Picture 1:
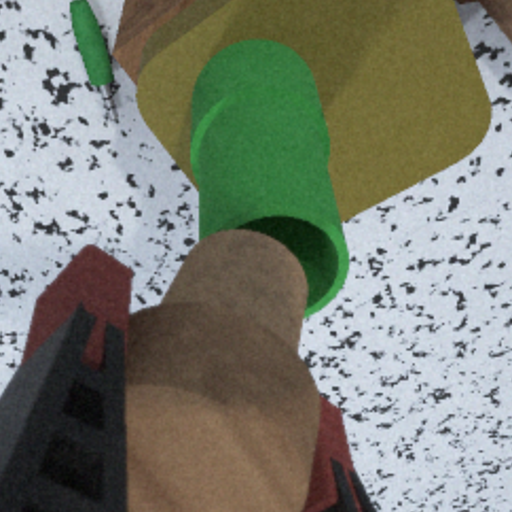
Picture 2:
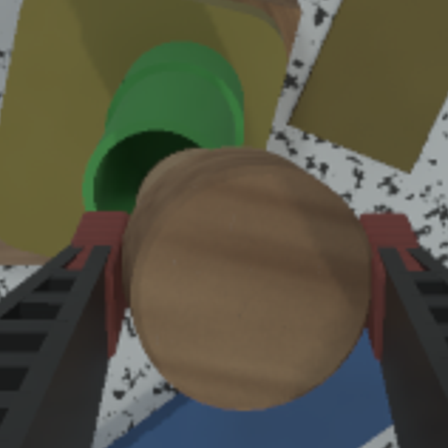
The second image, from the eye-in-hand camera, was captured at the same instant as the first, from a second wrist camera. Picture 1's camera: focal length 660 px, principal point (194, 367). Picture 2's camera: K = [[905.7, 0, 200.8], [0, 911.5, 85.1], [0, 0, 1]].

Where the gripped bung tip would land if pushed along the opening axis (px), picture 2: (200, 190)
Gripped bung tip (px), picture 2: (197, 211)
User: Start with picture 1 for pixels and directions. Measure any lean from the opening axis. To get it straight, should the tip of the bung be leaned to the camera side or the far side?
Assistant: Lean it 6° to the camera side.
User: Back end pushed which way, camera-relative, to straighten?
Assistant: Away from the camera.
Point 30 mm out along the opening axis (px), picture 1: (287, 394)
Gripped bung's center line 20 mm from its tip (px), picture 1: (215, 363)
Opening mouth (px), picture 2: (157, 193)
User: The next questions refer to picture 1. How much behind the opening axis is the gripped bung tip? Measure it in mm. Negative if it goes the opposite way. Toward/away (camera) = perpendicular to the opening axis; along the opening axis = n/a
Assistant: -5.7
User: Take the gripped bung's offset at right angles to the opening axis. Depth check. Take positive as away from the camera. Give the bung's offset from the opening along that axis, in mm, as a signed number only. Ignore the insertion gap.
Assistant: -5.7
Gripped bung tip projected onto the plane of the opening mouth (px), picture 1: (240, 249)
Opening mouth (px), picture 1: (273, 270)
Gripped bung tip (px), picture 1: (243, 286)
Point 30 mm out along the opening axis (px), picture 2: (139, 261)
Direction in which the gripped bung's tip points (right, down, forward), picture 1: [0.25, -0.65, 0.71]
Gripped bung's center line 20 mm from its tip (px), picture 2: (222, 244)
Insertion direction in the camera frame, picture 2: [0.05, -0.23, 0.97]
